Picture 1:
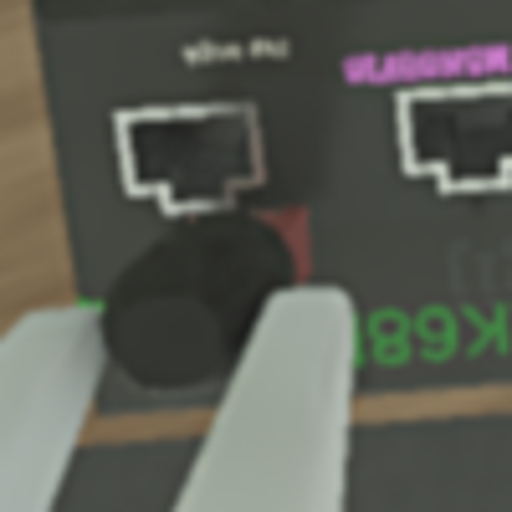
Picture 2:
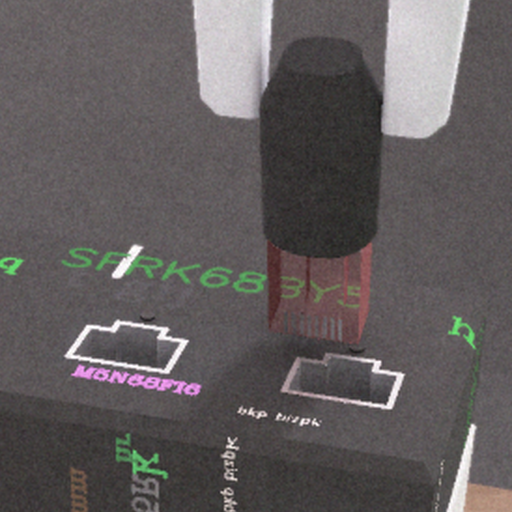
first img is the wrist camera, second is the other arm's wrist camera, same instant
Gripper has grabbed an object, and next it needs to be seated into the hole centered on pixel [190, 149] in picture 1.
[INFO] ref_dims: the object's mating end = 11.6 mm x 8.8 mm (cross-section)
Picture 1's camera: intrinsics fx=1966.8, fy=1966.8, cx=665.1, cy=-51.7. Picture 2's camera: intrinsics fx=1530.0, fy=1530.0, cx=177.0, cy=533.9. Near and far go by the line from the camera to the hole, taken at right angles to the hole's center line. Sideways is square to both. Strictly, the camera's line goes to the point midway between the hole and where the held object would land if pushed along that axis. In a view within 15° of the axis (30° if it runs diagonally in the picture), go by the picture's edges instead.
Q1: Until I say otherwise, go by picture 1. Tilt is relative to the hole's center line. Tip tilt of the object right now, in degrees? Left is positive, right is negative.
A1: -5.7°
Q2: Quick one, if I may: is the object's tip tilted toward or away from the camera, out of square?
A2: Away
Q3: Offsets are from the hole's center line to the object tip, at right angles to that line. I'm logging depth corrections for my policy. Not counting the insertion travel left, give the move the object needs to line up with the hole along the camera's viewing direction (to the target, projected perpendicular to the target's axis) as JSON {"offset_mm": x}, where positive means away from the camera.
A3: {"offset_mm": -5.8}
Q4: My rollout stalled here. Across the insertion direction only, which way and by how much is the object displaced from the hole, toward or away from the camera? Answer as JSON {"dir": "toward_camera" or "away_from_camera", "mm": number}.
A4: {"dir": "away_from_camera", "mm": 5.8}
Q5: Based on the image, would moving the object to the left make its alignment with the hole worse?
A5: No
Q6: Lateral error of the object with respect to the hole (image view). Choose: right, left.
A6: Right
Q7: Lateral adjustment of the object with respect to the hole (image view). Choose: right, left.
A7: Left
